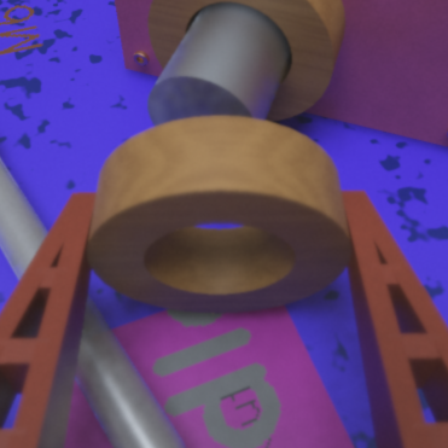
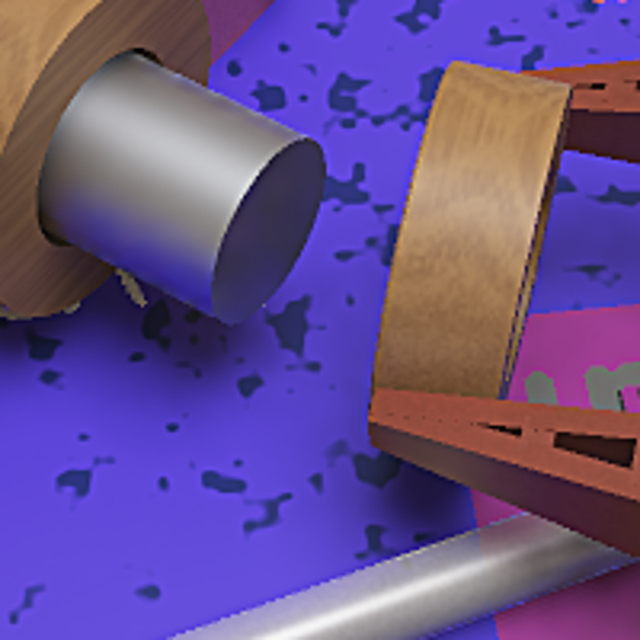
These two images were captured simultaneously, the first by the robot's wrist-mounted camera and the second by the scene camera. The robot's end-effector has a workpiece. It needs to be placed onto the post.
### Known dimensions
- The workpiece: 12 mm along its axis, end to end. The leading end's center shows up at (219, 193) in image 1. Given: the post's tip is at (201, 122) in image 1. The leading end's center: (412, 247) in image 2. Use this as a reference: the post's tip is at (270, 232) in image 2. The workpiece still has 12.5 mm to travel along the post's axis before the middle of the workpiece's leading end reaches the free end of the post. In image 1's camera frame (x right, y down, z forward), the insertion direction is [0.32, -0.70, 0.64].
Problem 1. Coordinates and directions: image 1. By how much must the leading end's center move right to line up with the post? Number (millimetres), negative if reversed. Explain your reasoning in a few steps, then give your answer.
Leading end at (219, 193), post at (201, 122)
Gap along the axis ≈ 12.5 mm
Pushed straight on, it lands at (242, 140)
Its miss has a component of 44.9 px right
Scale that way ≈ 5.59 px/mm
Offset = 44.9 / 5.59 = 8.0 mm
=> -8.0
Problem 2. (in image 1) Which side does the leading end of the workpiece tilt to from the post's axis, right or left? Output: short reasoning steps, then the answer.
Leading end at (219, 193)
10 mm back along its center line: (219, 248)
If it were straight, that would be at (198, 243)
The difference has a component of 21.6 px right
At about 6.51 px/mm, that's 21.6 / 6.51 = 3.3 mm
Its rear end leans asin(3.3 / 10) = 19° that way, so its leading end points left
=> Left
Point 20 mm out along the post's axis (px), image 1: (156, 209)
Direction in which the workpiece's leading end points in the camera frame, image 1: [-0.02, -0.78, 0.63]
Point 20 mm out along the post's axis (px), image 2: (436, 315)
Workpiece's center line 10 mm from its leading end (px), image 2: (507, 268)
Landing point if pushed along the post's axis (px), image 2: (312, 197)
